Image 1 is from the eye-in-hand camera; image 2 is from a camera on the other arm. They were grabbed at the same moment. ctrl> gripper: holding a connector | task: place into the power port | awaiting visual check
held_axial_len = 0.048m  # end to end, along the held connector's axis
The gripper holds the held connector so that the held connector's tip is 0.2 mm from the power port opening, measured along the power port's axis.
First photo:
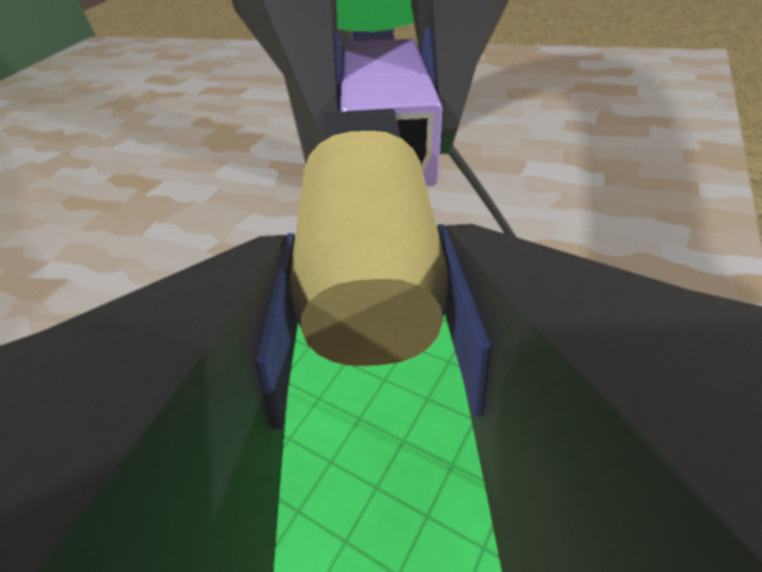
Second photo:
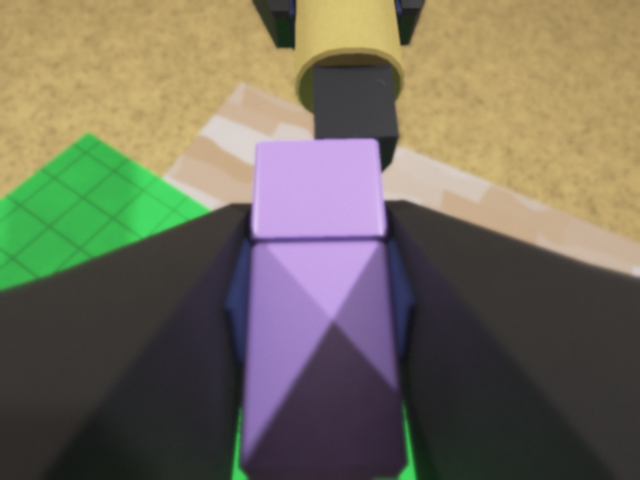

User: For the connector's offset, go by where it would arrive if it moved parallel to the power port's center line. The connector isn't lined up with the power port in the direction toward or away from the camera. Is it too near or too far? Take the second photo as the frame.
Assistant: Too near
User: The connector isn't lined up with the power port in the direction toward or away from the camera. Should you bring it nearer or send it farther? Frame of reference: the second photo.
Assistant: Farther
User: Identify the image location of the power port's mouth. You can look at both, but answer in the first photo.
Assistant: (392, 150)
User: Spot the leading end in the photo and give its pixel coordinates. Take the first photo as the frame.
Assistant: (360, 140)
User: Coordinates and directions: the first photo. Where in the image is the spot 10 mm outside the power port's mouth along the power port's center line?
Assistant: (396, 175)
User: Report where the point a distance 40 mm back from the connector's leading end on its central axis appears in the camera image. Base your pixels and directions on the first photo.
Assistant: (369, 277)
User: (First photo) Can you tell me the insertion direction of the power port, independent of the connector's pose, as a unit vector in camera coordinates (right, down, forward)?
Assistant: [-0.05, -0.67, 0.74]
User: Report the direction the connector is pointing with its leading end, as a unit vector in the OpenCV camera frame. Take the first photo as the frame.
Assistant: [-0.05, -0.67, 0.74]
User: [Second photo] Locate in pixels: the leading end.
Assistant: (354, 160)
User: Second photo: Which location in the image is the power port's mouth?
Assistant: (317, 170)
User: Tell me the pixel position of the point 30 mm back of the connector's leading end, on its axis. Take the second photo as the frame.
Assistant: (345, 31)
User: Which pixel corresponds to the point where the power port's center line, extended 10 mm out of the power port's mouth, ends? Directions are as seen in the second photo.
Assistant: (316, 123)
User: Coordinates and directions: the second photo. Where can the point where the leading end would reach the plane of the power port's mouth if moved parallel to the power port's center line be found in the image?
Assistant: (354, 161)
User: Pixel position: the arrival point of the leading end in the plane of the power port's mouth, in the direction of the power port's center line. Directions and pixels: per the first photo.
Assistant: (360, 139)
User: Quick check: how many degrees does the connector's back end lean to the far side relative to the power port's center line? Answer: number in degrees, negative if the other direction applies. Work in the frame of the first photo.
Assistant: 0.0
